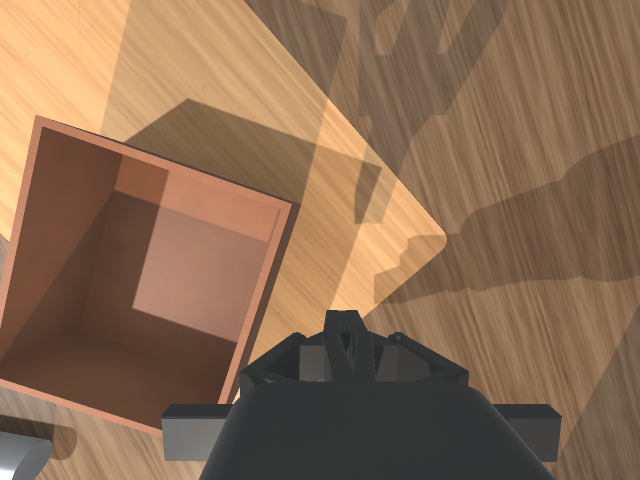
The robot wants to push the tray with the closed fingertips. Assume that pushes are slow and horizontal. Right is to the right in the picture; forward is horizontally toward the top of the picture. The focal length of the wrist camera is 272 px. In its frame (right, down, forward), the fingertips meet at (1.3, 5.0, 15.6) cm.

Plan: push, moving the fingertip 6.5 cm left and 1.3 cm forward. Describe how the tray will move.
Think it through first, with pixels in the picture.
The push goes from (341, 326) to (227, 303).
In the picture, it goes mostly left.
The center of mass is at (168, 277). Projected to the push's height, it's at (154, 284).
The push's line passes through the center of mass.
Pushing left, through the center of mass, slides it with almost no turn.
Answer: It slides along with almost no turn.

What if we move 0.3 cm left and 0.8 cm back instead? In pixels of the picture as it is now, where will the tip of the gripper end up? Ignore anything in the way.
(337, 339)
